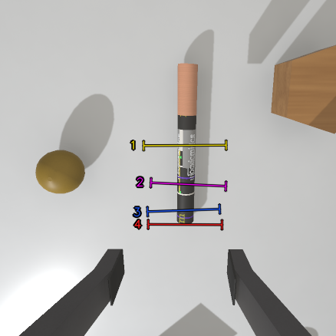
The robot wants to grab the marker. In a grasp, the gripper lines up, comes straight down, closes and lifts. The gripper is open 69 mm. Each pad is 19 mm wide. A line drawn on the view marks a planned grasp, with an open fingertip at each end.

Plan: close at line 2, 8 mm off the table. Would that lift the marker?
Yes.
